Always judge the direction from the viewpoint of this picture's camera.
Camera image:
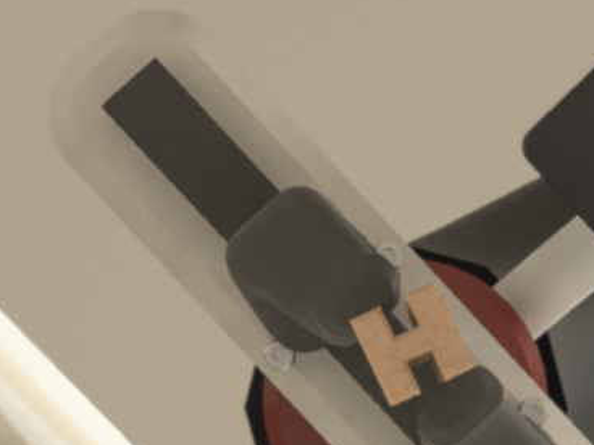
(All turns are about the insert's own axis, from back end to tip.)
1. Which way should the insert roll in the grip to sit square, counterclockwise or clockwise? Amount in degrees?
Counterclockwise, 17°

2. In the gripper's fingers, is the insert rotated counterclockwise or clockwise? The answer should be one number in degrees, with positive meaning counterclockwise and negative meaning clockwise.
-17

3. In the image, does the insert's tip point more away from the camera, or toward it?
Toward
